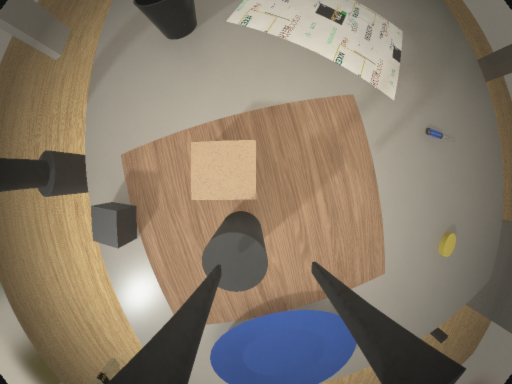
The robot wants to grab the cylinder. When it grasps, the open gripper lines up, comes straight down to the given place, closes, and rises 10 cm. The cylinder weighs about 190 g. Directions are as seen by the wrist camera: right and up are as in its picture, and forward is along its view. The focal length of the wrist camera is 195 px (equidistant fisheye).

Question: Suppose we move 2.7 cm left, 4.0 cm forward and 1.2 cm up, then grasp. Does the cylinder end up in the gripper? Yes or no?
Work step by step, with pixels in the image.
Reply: Open fingertips: [199, 239] and [271, 239]
Their height above the table: 7.1 cm
Way in: clear.
The fingers overlap it by 2.9 cm from their tips.
Width at the pads: 5.0 cm
Once gripped, the pads press on it about 15° from head-on.
Weight: about 190 g
Center of mass: [238, 243], 1.1 cm horizontally from the middle of where it's gripped
The pads can hold that.
Answer: Yes

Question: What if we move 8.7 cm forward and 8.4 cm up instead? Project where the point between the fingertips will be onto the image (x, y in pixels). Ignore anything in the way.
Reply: [263, 166]

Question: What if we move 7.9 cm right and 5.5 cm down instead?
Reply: [354, 317]

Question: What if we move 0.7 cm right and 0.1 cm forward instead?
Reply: [276, 269]

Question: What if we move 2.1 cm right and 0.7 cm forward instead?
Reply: [293, 265]

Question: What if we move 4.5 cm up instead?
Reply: [267, 207]

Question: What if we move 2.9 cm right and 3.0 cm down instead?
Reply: [303, 301]

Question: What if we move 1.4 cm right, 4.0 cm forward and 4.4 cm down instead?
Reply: [278, 294]
